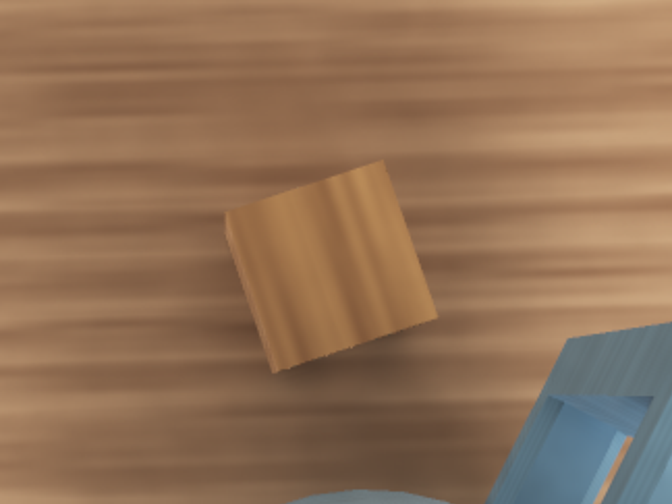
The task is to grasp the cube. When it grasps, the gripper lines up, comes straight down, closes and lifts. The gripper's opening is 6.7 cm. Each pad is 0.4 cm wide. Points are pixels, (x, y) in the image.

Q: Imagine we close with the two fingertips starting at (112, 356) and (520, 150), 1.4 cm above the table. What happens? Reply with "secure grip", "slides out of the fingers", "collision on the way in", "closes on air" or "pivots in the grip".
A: secure grip
